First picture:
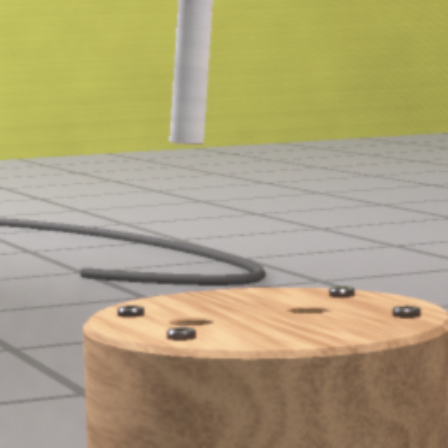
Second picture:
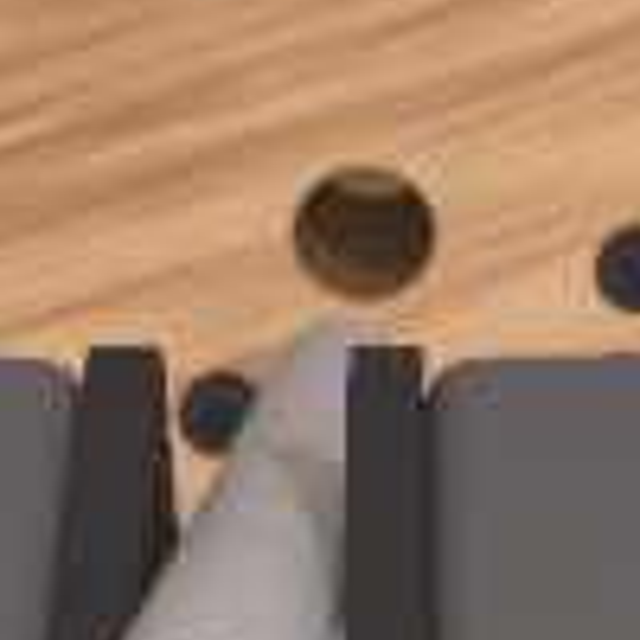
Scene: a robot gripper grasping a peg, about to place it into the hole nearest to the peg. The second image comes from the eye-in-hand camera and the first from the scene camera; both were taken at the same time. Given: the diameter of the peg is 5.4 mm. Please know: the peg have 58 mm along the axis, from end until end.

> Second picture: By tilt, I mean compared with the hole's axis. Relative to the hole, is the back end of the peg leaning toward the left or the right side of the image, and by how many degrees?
Toward the left side, 2 degrees
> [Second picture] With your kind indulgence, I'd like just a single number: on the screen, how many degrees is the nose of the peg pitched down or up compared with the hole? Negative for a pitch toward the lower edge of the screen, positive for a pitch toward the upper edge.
-5°
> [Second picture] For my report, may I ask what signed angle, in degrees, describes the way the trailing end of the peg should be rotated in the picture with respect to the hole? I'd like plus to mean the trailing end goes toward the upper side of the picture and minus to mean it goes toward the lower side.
-5°
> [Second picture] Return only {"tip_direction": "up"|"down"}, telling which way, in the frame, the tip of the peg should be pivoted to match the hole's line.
{"tip_direction": "up"}
